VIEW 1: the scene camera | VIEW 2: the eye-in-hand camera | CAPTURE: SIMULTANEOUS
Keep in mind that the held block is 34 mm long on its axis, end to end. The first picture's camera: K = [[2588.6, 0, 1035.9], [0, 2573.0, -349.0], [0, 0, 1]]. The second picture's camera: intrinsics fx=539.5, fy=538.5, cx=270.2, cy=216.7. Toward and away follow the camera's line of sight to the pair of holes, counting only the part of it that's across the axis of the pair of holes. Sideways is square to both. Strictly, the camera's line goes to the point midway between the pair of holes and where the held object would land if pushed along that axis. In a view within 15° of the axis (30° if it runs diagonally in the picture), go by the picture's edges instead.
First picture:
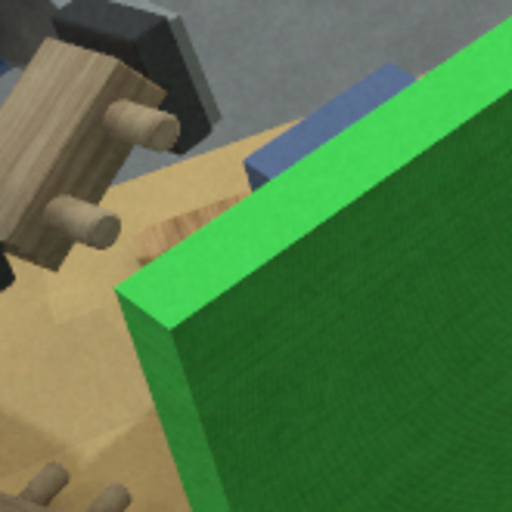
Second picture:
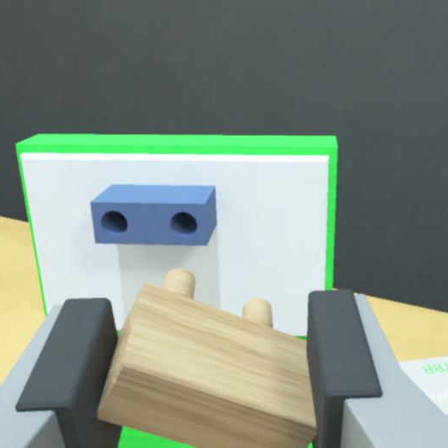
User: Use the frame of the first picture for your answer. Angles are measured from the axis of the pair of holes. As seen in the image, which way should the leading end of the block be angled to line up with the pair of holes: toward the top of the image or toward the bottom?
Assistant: bottom
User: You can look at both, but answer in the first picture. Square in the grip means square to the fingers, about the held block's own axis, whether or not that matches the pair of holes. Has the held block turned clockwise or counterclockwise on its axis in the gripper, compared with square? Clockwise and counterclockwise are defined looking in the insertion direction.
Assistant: clockwise
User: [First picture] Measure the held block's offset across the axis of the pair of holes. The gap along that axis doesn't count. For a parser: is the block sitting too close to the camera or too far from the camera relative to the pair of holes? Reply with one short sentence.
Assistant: It is too close to the camera.
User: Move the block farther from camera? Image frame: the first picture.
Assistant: Yes
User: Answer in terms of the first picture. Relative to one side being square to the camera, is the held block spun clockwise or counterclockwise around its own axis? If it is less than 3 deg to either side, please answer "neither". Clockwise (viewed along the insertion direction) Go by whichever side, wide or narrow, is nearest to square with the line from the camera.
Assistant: counterclockwise
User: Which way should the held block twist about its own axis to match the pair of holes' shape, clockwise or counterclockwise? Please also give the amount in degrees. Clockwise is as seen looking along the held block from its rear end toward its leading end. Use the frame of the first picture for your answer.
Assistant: 28 deg counterclockwise
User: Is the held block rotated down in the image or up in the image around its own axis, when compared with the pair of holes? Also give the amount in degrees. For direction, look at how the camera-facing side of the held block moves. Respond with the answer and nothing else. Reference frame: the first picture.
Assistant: 28 deg down
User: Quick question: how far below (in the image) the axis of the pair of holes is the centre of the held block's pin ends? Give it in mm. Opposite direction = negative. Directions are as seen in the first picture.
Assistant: +22
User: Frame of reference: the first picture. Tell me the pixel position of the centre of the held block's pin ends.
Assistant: (136, 182)
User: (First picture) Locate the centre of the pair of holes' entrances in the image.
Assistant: (324, 136)
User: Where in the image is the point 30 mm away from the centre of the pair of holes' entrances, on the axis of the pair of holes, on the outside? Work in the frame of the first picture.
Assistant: (215, 67)
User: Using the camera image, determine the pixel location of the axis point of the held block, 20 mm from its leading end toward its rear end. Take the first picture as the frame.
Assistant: (63, 156)
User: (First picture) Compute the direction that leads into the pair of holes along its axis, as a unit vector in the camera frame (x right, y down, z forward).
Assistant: [0.77, 0.28, -0.57]
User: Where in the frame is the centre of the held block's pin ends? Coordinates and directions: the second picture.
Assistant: (219, 293)
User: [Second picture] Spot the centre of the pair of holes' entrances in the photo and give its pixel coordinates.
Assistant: (148, 224)
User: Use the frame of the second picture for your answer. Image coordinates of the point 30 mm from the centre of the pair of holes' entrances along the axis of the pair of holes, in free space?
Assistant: (106, 277)
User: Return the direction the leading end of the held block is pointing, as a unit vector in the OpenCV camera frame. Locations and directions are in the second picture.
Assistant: [-0.04, -0.48, 0.87]
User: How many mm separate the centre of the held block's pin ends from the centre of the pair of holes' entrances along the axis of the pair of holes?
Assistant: 24 mm
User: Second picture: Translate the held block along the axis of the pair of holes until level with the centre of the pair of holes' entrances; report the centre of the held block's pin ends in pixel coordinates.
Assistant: (234, 249)
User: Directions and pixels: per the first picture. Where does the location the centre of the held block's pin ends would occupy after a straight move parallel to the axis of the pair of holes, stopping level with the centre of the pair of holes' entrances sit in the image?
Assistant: (222, 242)
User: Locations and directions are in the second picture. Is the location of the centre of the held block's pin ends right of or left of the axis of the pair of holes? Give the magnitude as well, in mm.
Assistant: 22 mm right
